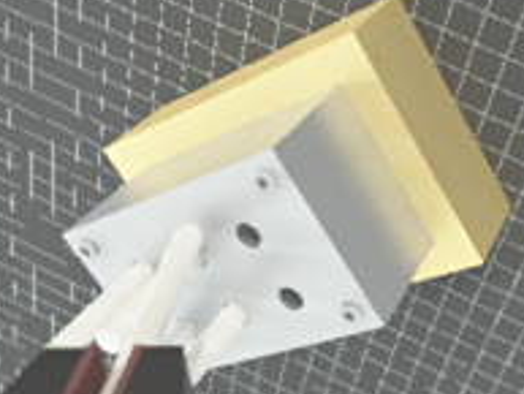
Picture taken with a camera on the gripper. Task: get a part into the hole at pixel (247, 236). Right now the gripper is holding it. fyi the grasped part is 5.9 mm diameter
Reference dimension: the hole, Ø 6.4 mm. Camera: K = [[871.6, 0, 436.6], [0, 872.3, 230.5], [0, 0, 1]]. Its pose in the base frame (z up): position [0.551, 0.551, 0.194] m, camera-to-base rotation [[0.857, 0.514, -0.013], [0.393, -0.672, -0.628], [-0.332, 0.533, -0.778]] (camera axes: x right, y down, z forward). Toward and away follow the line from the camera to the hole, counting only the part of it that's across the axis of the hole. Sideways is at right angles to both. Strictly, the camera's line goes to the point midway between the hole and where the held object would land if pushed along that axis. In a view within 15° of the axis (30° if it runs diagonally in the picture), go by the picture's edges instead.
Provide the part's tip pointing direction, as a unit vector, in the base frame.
[-0.29, -0.16, -0.94]
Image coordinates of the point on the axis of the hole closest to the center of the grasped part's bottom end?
[243, 240]
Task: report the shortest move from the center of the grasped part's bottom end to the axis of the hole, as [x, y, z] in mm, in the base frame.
[11.6, 4.9, 0.0]
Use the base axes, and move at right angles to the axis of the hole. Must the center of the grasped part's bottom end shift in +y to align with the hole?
Yes
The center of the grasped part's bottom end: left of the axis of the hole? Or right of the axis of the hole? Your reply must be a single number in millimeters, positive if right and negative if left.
-9.6
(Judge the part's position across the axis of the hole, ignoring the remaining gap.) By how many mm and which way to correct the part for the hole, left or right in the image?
9.6 mm right
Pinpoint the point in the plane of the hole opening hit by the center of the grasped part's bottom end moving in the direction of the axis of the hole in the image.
[197, 224]
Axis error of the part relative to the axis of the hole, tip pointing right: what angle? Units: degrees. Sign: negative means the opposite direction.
-13.3
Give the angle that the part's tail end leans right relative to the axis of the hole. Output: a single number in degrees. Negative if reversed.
13.3
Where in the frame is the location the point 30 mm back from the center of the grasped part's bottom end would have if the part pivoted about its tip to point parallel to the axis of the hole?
[107, 310]
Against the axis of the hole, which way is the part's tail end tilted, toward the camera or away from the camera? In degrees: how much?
Toward, 14.0 deg
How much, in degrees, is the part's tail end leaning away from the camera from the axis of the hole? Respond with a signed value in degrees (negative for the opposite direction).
-14.0
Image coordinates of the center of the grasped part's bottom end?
[193, 228]
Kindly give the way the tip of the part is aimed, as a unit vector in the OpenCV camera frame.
[0.00, -0.55, 0.84]
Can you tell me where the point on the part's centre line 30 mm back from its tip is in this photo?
[155, 313]
